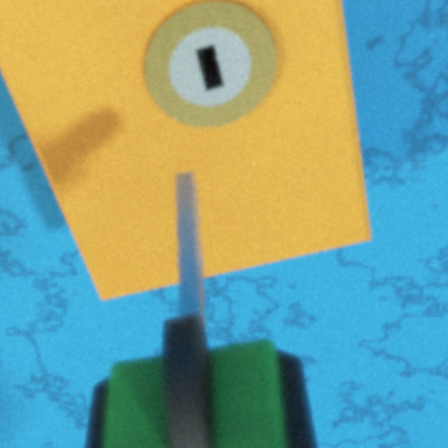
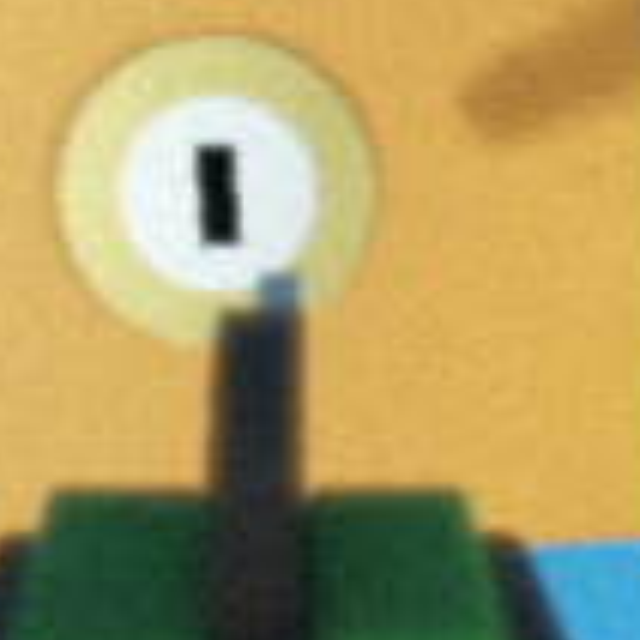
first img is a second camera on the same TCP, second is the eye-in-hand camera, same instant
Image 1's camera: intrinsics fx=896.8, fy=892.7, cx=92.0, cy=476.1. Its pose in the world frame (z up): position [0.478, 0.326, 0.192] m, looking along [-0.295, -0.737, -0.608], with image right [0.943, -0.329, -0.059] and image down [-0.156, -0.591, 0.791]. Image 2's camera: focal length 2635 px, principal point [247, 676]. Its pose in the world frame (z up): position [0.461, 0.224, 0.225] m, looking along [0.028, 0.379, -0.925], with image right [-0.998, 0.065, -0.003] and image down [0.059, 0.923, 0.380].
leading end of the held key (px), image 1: [187, 179]
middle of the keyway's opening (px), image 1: [209, 68]
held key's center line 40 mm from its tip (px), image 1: [197, 395]
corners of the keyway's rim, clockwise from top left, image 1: [195, 49], [214, 44], [224, 85], [206, 90]
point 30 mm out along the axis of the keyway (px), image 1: [214, 187]
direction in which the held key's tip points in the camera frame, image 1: [0.04, -0.78, 0.63]
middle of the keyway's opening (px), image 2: [217, 195]
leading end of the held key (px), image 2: [280, 285]
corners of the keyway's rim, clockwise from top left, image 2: [191, 143], [236, 140], [243, 246], [199, 249]
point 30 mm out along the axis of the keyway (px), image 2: [209, 317]
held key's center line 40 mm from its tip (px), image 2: [261, 555]
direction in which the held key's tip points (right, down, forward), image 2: [0.03, -0.40, 0.92]
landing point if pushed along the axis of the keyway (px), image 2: [276, 183]
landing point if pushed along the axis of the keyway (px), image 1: [186, 78]
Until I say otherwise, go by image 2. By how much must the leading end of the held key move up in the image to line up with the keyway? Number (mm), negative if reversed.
-0.7
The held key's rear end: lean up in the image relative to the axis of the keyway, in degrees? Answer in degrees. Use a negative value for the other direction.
-1
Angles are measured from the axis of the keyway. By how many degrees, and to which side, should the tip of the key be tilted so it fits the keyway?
2° to the left
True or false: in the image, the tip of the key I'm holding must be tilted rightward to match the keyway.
False
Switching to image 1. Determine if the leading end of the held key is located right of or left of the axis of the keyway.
left
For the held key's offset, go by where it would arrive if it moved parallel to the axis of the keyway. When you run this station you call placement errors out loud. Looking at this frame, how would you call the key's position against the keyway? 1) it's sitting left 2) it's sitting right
1
